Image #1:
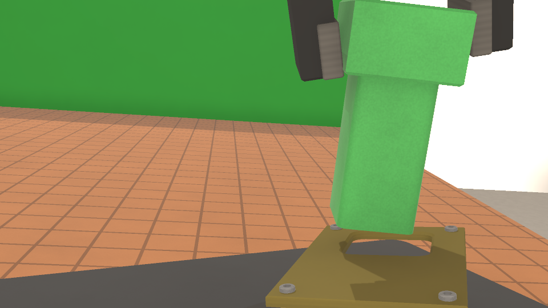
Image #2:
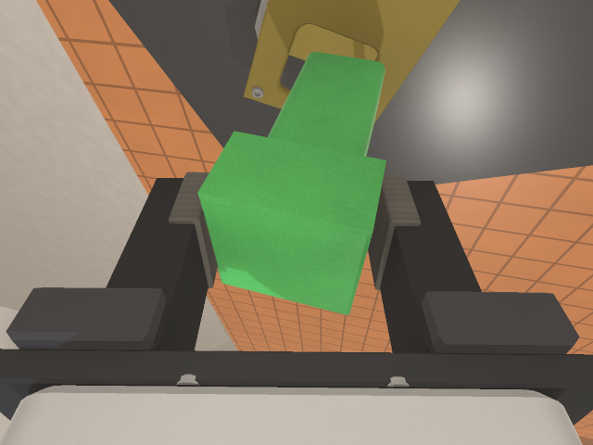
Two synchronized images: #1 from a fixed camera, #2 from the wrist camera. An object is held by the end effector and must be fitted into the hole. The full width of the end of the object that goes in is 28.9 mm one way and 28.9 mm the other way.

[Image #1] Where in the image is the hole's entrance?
(388, 242)
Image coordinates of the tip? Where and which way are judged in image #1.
(369, 218)
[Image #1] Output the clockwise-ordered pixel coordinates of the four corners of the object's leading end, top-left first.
(328, 203), (397, 210), (414, 235), (337, 228)
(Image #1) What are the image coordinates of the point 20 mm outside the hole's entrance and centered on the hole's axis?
(386, 192)
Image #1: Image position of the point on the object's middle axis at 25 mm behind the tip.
(378, 156)
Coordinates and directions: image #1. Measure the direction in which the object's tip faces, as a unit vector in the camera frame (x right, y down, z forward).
[-0.11, 0.97, 0.24]
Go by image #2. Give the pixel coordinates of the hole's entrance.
(326, 72)
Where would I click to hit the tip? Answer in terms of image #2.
(342, 92)
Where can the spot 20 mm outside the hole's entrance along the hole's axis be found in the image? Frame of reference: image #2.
(322, 107)
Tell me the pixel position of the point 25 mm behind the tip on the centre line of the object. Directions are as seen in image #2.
(328, 131)
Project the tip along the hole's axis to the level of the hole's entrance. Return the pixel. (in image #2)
(343, 75)
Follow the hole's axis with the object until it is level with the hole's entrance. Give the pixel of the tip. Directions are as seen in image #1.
(370, 242)
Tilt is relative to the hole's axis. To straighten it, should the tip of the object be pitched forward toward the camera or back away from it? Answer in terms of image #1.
The tip should be pitched forward toward the camera.
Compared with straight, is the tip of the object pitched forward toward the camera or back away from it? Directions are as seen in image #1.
The tip is pitched back away from the camera.
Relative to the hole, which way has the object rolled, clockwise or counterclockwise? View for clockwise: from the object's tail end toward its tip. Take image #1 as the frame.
counterclockwise
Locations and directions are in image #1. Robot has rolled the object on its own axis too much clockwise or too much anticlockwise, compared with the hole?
anticlockwise
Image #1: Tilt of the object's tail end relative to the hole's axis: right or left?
right
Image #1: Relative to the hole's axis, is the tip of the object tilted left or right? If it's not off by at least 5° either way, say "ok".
left
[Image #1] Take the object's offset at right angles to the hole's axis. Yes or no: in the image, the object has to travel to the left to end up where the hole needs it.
No
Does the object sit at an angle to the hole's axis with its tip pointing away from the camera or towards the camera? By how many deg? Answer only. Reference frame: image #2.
6.9° away
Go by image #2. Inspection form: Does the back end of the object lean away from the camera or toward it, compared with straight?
The back end leans 6.9° toward the camera.
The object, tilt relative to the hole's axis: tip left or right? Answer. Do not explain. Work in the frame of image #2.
right
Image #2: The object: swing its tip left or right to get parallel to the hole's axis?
left
